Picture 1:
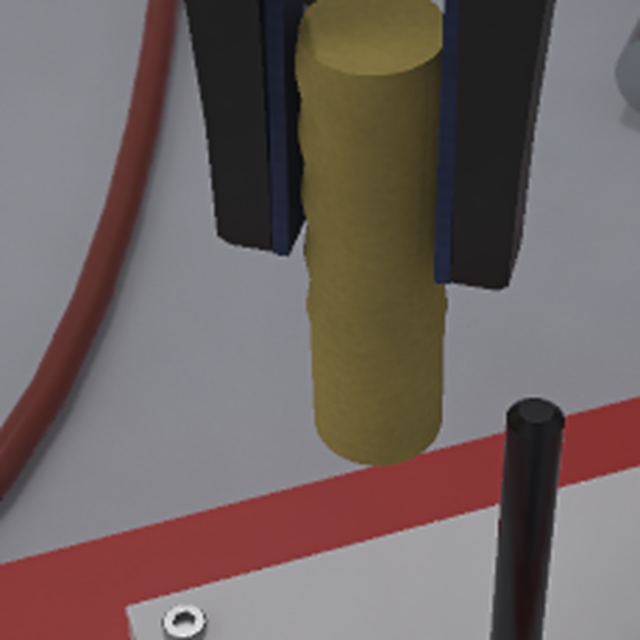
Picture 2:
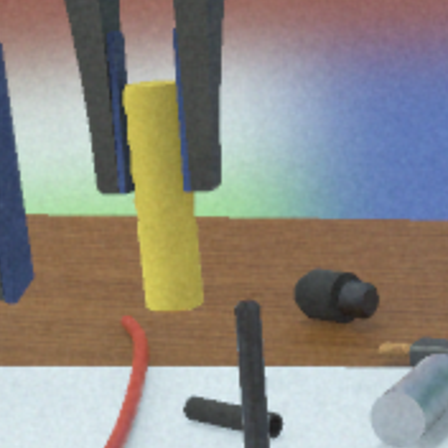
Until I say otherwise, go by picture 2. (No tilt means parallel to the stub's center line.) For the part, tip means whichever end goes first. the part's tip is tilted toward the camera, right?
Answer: no
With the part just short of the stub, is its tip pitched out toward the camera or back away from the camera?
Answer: Back away from the camera
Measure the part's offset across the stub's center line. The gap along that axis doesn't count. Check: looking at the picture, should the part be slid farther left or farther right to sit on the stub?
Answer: Farther right
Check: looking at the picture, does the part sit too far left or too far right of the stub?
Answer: Too far left
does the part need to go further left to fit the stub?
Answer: no
